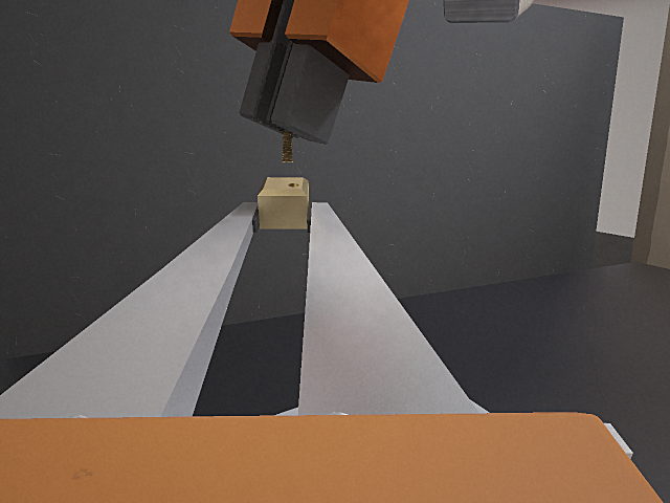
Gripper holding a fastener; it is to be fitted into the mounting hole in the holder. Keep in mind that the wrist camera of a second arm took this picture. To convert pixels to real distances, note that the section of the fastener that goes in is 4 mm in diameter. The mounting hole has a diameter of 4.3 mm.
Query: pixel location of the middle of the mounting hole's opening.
(293, 185)

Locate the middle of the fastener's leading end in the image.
(287, 161)

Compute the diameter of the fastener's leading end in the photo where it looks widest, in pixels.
11

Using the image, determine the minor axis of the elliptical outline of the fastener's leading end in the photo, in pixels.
1

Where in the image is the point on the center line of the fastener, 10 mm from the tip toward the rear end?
(287, 134)

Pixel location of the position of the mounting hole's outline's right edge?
(298, 184)

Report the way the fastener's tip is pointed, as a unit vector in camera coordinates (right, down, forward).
[-0.06, 0.94, 0.33]

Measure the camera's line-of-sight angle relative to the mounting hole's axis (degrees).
71.1

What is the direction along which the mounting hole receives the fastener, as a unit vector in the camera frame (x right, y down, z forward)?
[-0.02, 0.89, 0.46]

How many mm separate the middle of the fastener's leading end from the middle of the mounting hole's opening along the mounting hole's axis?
9.9 mm

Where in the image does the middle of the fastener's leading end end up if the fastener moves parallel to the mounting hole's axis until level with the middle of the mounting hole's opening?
(288, 186)

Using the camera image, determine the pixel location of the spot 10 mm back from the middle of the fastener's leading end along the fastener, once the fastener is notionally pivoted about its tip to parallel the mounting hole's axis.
(286, 135)

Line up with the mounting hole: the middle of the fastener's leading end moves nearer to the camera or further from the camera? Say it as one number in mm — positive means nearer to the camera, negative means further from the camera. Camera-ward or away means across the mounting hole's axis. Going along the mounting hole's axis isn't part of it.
-2.0

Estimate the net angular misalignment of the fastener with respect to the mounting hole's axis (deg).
8.4
